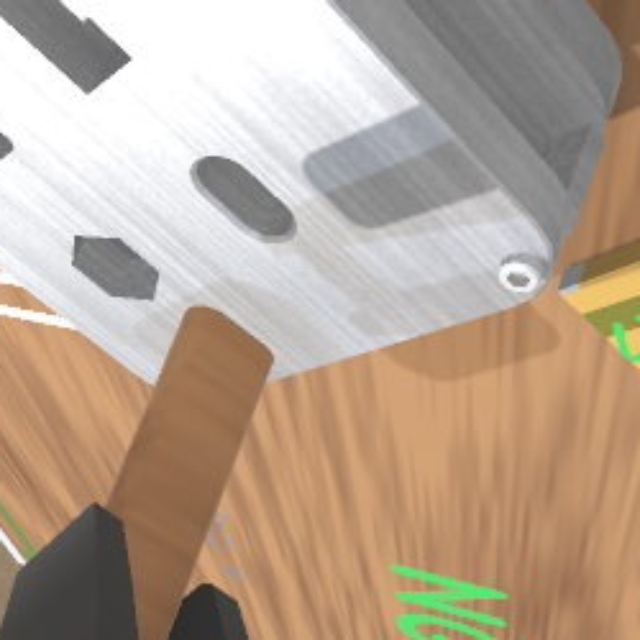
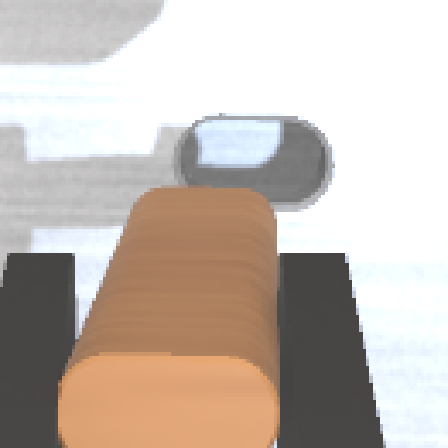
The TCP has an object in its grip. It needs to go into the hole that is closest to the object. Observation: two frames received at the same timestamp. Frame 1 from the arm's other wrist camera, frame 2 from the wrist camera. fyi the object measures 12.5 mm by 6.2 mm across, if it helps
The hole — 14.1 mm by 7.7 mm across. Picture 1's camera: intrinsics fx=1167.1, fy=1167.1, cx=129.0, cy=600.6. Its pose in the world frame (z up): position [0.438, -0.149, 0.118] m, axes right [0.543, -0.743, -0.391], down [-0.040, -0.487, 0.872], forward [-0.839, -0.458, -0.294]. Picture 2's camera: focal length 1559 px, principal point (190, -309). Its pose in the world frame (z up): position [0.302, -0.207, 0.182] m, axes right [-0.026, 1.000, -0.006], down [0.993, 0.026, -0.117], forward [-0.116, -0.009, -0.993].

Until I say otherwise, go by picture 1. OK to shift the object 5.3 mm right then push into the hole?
No. That move goes the wrong way. Tilt the object's back end 2° left, pivoting on its tip. Move the object 5.3 mm left. Then push it straight in.
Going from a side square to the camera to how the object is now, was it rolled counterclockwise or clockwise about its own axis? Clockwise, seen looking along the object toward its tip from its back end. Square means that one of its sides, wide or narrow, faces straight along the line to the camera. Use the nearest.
Clockwise
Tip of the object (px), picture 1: (230, 335)
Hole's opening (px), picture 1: (243, 201)
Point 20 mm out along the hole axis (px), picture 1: (181, 334)
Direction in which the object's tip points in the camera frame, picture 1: [0.36, -0.89, 0.27]
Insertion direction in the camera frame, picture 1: [0.39, -0.87, 0.29]
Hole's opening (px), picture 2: (253, 163)
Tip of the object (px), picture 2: (202, 224)
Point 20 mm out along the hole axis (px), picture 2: (262, 207)
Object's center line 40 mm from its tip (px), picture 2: (173, 374)
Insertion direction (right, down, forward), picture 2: [0.01, 0.12, 0.99]
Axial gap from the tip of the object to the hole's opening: 17.2 mm
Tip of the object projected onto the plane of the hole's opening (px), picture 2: (202, 183)
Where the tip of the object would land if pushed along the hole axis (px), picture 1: (282, 221)
